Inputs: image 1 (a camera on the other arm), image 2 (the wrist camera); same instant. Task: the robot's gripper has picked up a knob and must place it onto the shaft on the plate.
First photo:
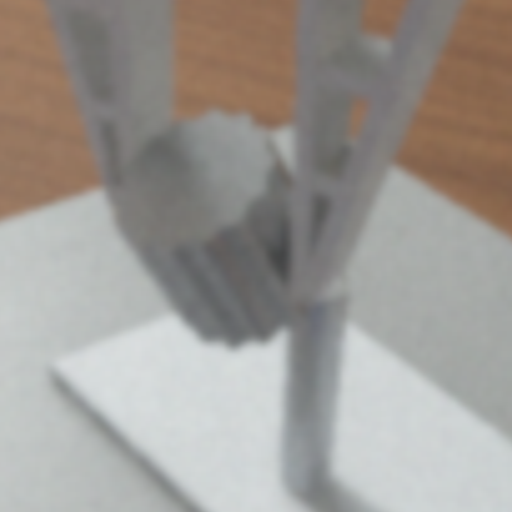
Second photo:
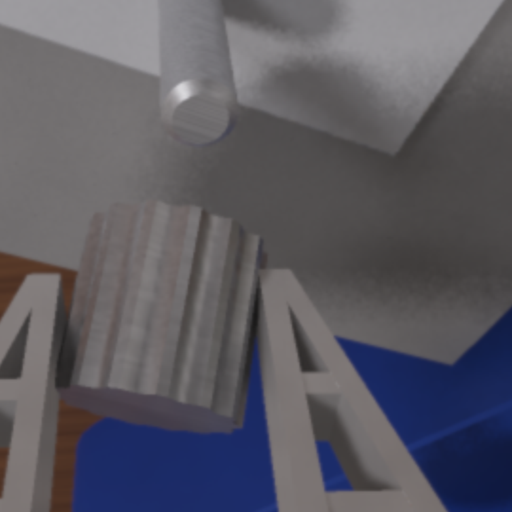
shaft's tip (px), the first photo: (319, 275)
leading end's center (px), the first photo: (253, 282)
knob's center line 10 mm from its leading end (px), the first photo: (220, 227)
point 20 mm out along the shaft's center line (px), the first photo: (330, 125)
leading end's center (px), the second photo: (177, 242)
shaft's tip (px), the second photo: (200, 119)
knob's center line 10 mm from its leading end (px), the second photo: (160, 334)
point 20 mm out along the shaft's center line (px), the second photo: (213, 261)
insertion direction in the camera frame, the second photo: [-0.02, -0.72, 0.69]
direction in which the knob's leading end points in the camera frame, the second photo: [0.18, -0.94, 0.30]
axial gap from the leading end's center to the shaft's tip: 0.0045 m
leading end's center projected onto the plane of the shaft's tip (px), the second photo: (176, 214)
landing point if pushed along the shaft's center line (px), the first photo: (252, 315)
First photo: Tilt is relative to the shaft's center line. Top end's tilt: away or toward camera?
toward
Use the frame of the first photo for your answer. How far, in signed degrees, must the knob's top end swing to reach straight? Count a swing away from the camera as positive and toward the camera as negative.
+17.6°
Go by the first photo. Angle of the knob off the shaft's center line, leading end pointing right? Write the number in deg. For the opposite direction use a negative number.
22.3
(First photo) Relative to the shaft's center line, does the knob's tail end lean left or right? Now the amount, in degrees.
22.3 degrees left
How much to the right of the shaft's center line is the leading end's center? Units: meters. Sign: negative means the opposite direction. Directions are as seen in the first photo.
-0.0077
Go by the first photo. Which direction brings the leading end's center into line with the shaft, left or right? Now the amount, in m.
0.0077 m right
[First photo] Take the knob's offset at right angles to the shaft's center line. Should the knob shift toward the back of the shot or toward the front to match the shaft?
Toward the back
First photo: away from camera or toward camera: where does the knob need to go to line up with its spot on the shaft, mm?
away from camera, 9.1 mm
